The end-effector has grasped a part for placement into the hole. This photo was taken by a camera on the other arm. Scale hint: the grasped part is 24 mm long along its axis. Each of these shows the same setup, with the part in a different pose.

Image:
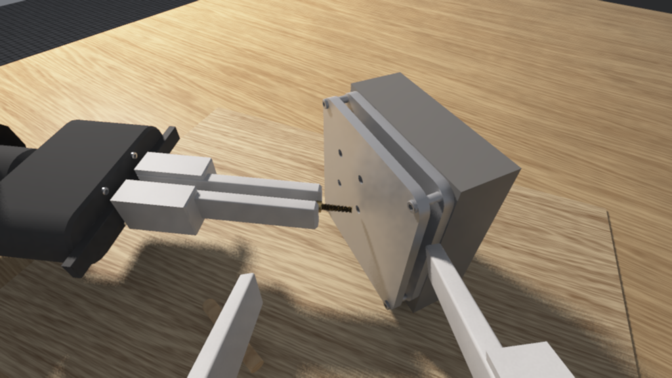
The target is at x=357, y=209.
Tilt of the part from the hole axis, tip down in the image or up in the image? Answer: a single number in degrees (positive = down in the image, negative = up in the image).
26
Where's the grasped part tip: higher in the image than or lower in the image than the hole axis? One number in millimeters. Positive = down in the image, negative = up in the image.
-1.1

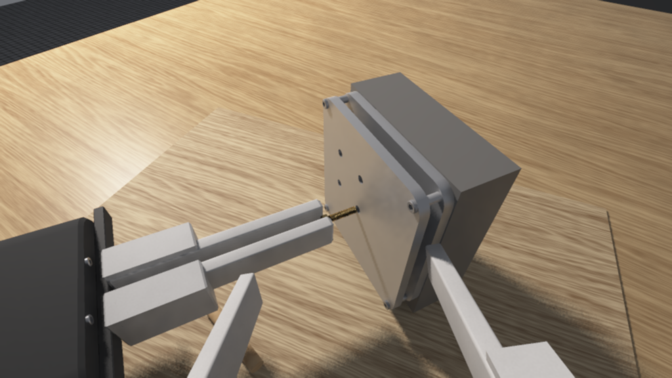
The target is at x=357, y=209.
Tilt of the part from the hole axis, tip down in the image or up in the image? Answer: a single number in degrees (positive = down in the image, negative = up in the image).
0
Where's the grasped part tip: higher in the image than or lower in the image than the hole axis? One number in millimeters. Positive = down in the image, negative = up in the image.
-0.5

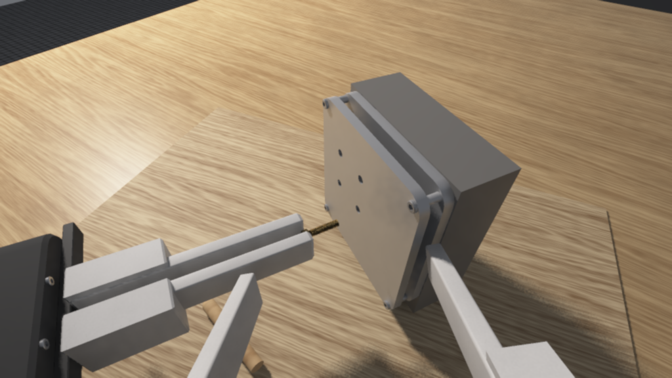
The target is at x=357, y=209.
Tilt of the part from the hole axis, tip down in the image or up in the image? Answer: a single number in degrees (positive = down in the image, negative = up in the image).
-1
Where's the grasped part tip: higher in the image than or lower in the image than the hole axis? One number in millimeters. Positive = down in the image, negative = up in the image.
3.6

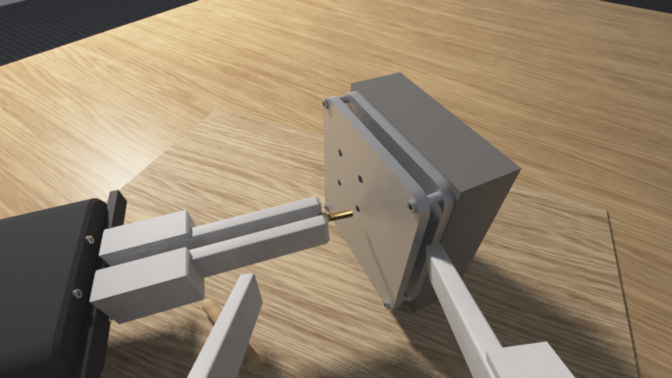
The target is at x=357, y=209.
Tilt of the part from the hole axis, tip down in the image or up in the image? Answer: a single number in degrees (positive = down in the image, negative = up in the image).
8
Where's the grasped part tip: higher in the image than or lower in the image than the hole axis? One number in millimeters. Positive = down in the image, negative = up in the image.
1.0

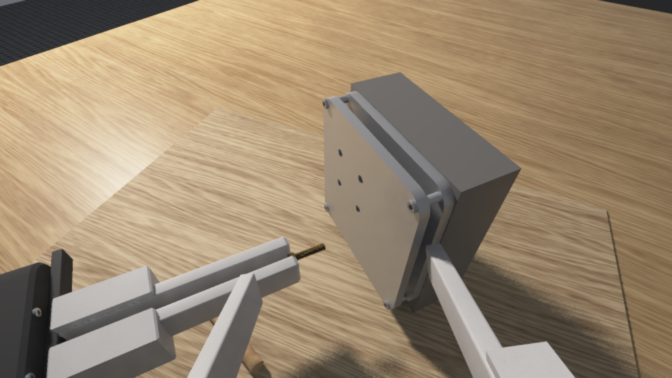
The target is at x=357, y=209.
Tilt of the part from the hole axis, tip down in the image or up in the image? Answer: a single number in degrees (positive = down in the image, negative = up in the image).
0
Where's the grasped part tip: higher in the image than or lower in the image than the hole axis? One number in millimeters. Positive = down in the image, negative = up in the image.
14.7

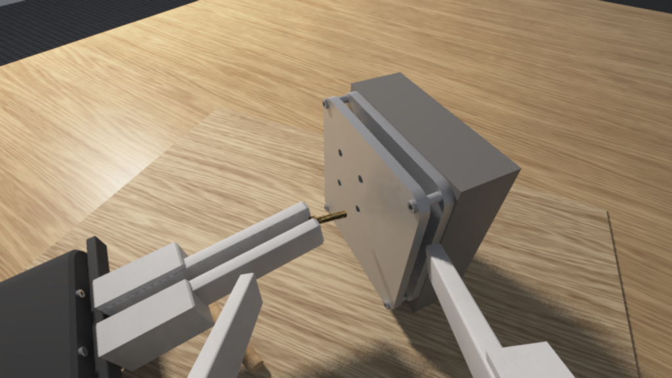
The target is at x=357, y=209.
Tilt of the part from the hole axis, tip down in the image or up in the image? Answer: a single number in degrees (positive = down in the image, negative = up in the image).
6
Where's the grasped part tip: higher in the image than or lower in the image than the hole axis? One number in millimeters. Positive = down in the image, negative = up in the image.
0.0

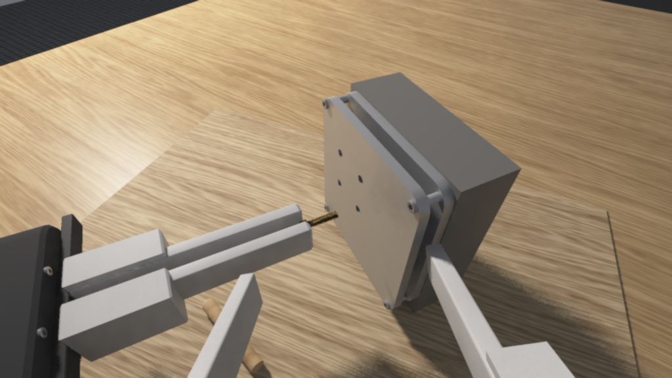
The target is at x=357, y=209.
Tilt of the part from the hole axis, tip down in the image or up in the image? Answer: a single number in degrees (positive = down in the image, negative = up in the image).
0
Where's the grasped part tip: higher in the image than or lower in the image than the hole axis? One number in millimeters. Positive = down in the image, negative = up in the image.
-1.7
